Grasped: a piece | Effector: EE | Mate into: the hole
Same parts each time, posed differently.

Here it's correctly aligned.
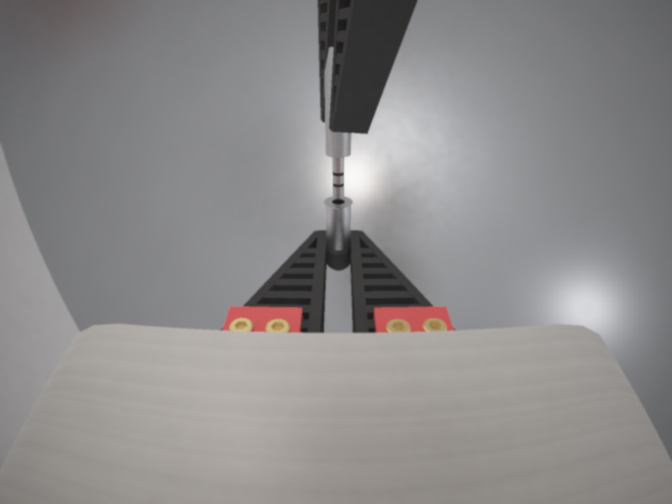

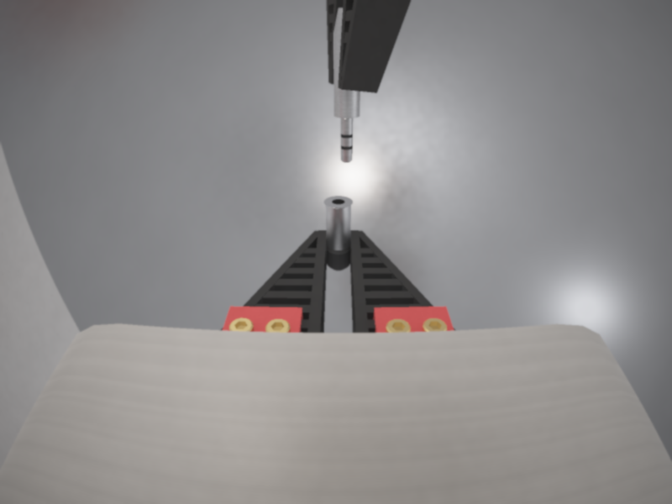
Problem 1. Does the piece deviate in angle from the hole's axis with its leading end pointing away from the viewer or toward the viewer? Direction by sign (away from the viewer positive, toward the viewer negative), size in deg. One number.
0
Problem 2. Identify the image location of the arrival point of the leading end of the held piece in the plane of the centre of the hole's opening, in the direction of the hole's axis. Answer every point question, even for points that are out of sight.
x=346, y=199
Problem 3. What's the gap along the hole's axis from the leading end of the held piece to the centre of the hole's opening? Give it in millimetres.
12 mm

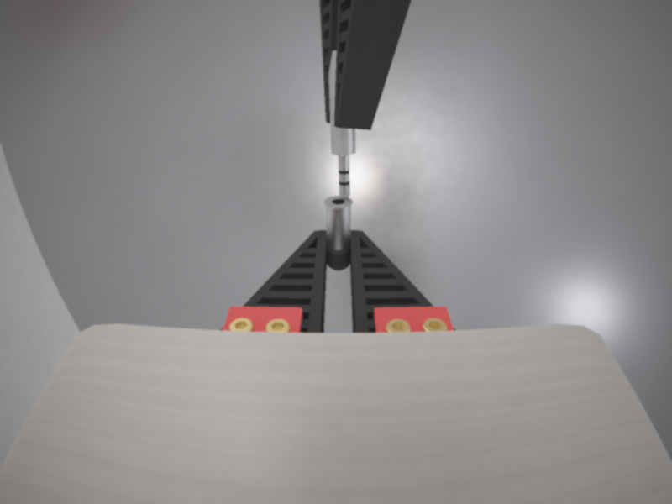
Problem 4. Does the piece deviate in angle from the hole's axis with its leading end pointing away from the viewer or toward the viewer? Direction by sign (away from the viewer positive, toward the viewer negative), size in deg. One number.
-7
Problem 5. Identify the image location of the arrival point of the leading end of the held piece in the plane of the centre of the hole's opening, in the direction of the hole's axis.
x=344, y=197
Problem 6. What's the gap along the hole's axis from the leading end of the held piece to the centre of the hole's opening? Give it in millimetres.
0 mm

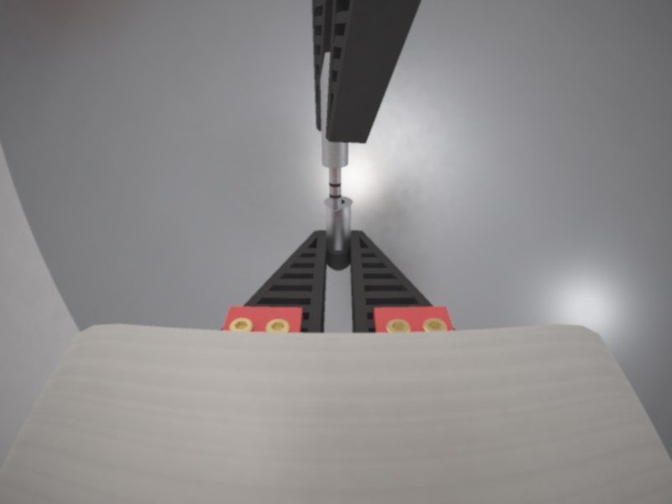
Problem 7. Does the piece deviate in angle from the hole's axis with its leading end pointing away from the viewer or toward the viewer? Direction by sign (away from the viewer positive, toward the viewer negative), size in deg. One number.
0
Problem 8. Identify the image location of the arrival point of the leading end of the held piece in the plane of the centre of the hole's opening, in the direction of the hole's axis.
x=335, y=209
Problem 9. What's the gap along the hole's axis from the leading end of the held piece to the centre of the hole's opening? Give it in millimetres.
0 mm

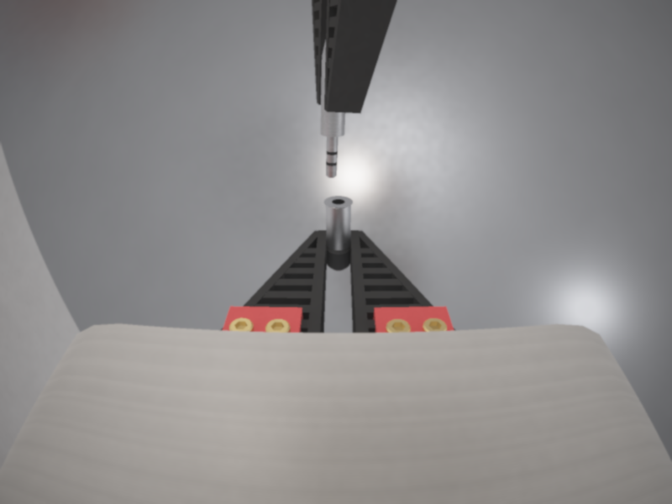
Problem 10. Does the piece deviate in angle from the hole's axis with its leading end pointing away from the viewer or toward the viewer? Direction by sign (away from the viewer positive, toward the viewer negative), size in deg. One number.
-1
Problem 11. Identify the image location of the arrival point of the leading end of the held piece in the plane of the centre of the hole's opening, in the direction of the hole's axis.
x=331, y=192
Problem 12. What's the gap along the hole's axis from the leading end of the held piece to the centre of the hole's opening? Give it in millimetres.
5 mm

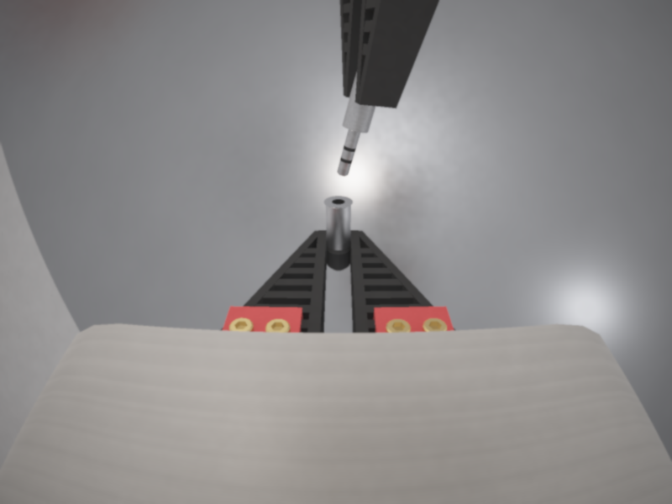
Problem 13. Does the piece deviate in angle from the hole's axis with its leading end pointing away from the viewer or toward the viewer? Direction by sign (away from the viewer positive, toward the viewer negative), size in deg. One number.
0
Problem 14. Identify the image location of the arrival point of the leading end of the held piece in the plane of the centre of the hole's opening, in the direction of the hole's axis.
x=342, y=207
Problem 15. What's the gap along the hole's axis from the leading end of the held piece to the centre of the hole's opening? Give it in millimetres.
10 mm

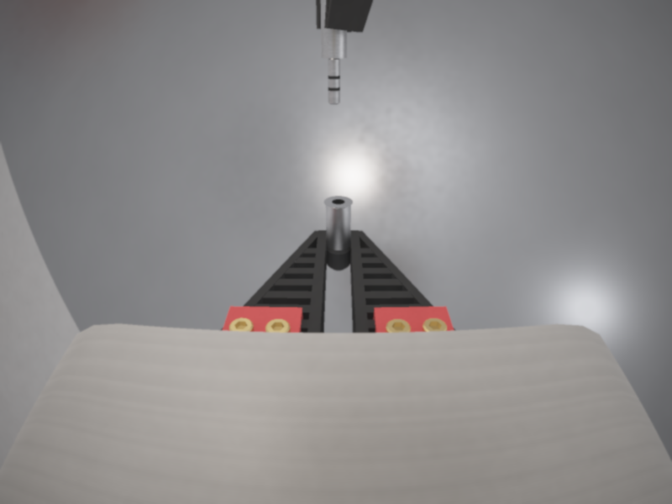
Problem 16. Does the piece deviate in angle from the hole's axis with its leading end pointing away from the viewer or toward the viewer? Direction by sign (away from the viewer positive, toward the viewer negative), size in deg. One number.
0
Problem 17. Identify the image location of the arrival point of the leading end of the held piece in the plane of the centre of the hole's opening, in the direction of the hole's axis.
x=334, y=191
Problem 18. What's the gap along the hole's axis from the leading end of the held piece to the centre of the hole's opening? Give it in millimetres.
29 mm
